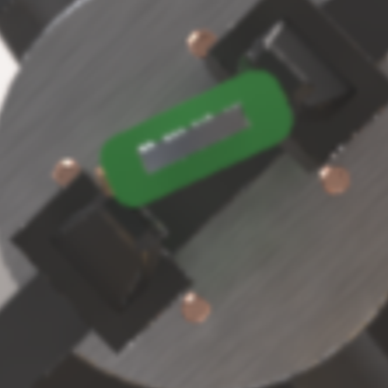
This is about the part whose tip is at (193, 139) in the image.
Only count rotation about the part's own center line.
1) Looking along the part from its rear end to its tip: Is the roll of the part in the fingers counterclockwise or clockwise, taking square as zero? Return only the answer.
Counterclockwise
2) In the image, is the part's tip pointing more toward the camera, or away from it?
Toward
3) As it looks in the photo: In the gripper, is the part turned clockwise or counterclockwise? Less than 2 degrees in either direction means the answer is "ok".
Clockwise
